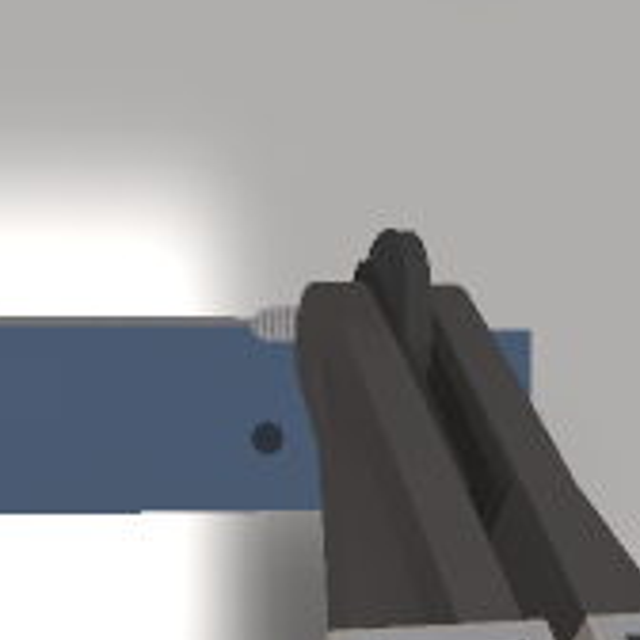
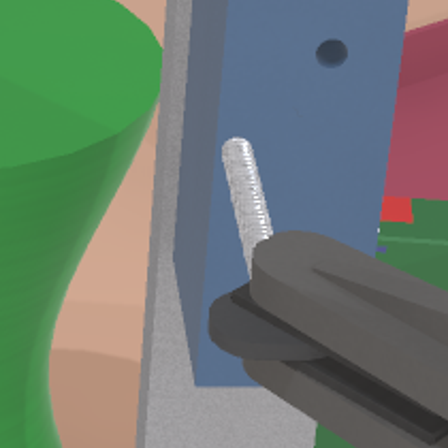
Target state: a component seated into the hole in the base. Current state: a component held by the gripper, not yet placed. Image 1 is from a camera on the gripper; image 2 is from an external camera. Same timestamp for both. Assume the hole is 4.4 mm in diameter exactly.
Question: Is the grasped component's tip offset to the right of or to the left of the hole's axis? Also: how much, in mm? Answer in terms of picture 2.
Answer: left, 15.3 mm
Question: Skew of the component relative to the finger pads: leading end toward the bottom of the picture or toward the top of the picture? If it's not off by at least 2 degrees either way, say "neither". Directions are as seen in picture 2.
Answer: neither
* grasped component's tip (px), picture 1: (266, 324)
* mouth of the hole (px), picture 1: (267, 438)
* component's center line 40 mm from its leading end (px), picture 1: (397, 314)
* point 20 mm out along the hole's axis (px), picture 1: (319, 447)
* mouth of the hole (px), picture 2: (331, 53)
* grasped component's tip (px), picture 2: (236, 149)
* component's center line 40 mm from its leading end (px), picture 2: (278, 326)
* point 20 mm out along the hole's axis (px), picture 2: (356, 126)
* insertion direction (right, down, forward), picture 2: [-0.15, -0.51, 0.85]
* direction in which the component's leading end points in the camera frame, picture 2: [-0.15, -0.51, 0.85]
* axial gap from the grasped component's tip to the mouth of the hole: 16.6 mm
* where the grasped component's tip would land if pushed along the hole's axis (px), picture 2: (221, 88)
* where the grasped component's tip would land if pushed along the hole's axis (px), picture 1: (228, 327)
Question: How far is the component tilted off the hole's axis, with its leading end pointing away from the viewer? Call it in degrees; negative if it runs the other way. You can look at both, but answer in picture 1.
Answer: 0
